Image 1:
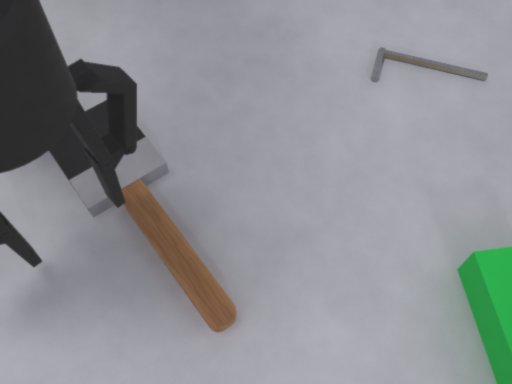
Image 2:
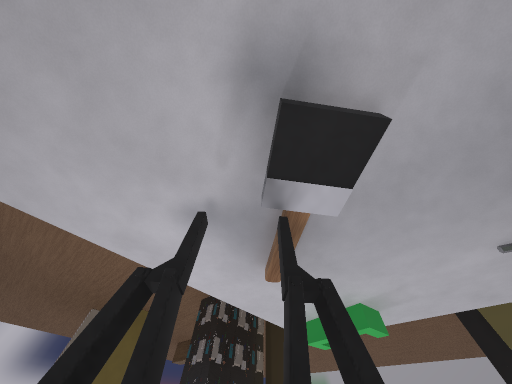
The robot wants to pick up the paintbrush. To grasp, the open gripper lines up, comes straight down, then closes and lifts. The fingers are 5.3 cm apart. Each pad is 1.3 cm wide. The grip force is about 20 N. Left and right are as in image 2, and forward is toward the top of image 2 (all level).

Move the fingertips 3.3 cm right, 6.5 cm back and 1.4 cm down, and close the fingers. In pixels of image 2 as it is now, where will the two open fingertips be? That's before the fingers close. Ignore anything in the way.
(252, 254) and (304, 257)

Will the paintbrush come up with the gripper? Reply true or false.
true

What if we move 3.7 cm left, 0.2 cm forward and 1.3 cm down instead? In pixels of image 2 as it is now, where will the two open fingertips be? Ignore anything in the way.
(164, 202) and (230, 206)

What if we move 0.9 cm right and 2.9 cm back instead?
(223, 242) and (286, 246)

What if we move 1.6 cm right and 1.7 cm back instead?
(230, 233) and (297, 237)

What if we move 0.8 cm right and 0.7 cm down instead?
(219, 212) and (287, 216)

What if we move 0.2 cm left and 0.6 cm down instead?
(207, 212) and (275, 216)
